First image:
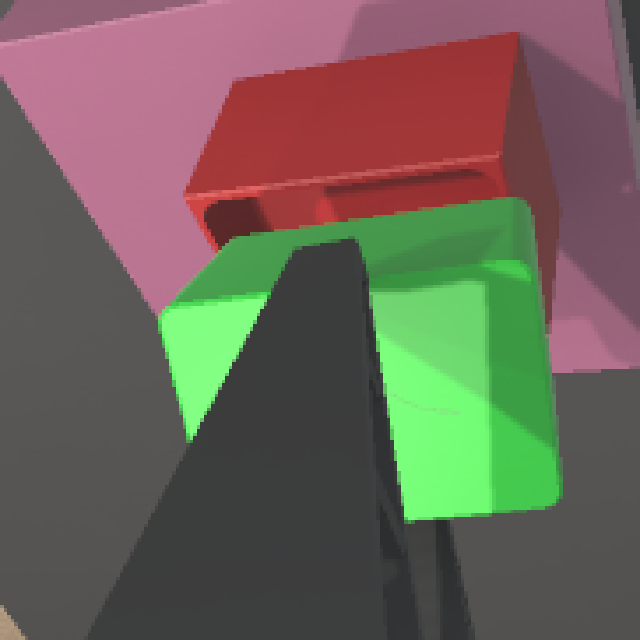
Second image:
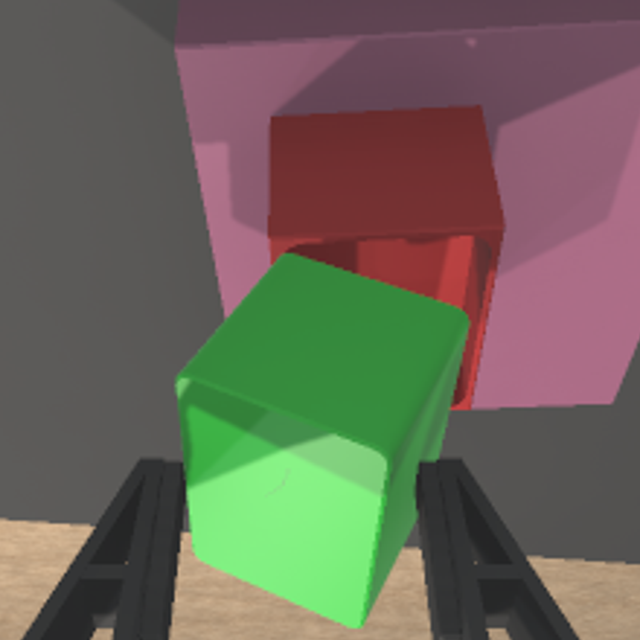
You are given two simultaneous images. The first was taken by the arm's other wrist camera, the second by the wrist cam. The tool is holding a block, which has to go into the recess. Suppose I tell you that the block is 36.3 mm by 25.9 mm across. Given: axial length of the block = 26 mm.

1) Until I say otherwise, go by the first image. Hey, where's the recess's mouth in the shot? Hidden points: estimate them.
[371, 269]

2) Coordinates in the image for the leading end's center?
[390, 321]

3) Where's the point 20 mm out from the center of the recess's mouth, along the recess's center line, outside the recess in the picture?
[342, 385]

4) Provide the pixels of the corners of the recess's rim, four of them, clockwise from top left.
[194, 204], [492, 165], [538, 331], [275, 351]

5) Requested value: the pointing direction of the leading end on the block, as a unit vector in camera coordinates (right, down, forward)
[0.12, -0.35, 0.93]

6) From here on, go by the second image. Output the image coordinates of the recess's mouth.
[382, 335]

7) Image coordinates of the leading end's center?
[360, 383]

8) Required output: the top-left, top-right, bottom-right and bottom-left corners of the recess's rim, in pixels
[278, 244], [495, 234], [464, 407], [295, 413]

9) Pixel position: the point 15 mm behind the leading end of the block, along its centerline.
[313, 456]

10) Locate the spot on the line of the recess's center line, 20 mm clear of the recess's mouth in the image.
[391, 445]

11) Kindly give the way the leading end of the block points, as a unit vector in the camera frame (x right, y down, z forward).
[0.44, -0.66, 0.61]

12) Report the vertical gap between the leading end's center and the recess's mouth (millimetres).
14

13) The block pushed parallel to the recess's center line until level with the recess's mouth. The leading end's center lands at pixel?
[356, 308]

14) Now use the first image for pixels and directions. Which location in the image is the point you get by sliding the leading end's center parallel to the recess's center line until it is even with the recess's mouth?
[408, 242]

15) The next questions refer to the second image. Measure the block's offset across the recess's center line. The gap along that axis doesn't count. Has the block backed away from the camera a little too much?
No

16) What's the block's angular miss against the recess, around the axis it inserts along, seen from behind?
3.1 degrees clockwise

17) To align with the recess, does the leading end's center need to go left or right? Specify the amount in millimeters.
4 mm right

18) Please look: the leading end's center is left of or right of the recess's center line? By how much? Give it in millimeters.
4 mm left

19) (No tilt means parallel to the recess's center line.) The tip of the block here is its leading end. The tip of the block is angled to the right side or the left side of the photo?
It is angled to the right side.

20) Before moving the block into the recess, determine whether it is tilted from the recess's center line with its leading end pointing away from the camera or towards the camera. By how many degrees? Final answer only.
12.3 deg away

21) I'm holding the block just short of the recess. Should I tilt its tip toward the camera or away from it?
Toward the camera.
